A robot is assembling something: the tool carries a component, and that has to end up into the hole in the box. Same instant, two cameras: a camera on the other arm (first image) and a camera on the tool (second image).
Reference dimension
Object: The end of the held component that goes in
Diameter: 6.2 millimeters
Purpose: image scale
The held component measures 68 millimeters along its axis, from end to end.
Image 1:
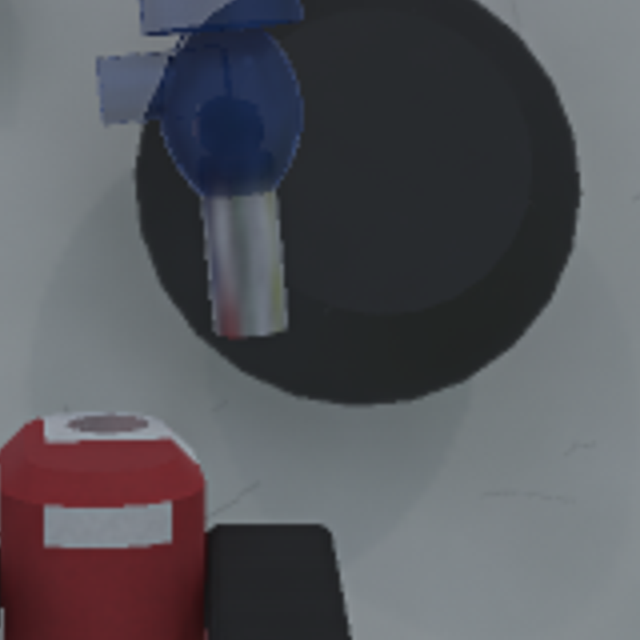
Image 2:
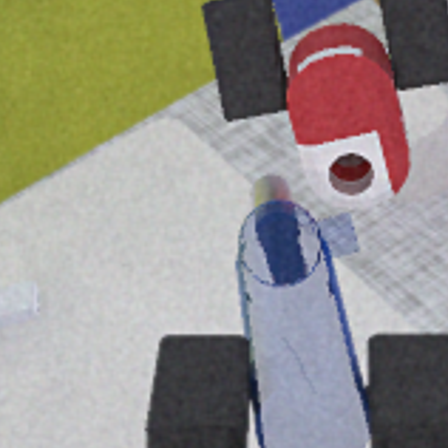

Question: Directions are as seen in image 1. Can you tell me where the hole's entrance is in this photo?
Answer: [108, 423]
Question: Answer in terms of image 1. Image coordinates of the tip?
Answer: [251, 329]
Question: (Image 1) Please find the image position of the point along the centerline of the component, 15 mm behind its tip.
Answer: [234, 151]
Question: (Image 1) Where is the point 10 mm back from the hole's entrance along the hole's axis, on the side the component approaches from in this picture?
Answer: [107, 308]
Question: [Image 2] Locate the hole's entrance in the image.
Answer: [351, 174]
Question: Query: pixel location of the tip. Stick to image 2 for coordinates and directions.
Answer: [270, 192]
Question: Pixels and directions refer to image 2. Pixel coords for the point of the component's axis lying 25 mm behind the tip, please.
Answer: [283, 263]
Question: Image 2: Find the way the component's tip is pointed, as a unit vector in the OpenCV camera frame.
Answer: [-0.07, -0.50, 0.86]
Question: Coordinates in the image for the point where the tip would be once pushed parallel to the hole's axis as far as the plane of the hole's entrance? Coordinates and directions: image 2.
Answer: [271, 170]
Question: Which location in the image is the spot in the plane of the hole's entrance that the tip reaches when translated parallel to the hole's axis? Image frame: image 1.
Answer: [250, 430]
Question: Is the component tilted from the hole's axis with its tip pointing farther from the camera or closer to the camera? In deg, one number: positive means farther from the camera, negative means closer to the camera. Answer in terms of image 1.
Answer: 0
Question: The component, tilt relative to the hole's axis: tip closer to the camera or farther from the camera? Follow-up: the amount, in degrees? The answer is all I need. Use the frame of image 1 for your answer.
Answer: 0°
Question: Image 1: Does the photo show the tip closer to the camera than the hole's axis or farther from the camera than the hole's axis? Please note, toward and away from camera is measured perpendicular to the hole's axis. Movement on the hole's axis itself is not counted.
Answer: closer
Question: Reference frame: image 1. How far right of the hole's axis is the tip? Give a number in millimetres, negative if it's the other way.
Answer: 12
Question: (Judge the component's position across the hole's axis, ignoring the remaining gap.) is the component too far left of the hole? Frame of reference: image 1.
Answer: no
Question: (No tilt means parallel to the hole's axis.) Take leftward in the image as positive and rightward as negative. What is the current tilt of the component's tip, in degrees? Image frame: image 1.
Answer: -5°
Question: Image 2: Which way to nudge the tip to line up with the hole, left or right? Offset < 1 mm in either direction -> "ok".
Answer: right
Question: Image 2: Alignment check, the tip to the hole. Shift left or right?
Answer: right
